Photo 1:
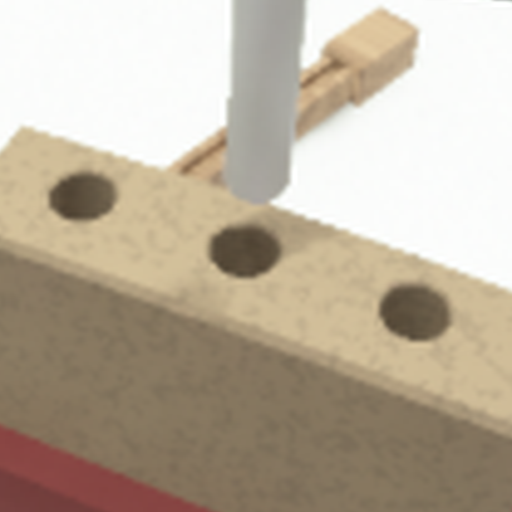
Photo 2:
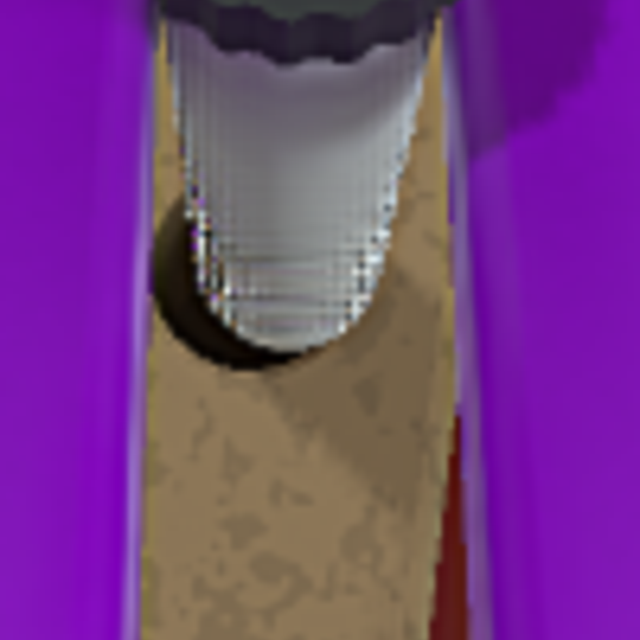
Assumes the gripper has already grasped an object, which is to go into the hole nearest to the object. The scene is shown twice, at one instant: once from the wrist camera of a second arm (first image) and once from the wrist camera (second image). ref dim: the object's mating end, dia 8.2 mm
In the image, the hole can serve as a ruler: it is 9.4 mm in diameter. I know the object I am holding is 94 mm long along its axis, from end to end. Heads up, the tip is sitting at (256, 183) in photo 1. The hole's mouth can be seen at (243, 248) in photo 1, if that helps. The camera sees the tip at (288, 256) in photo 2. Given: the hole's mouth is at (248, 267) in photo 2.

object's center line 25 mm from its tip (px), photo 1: (268, 25)
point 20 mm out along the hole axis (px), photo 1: (251, 137)
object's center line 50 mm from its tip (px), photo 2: (295, 87)
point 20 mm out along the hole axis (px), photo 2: (246, 215)
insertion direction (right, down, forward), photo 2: [0.00, 0.34, 0.94]
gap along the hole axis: 11 mm
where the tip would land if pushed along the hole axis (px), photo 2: (287, 281)
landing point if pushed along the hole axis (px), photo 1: (252, 240)
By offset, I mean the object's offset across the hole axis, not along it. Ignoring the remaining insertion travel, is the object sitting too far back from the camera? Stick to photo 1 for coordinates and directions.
Yes.
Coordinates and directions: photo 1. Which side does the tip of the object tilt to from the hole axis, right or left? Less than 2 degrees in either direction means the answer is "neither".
neither
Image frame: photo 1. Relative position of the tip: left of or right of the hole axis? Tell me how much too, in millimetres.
right, 1 mm
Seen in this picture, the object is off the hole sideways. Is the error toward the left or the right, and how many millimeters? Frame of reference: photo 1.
Toward the right, 1 mm
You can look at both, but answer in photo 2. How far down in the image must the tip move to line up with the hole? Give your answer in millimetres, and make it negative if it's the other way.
-1
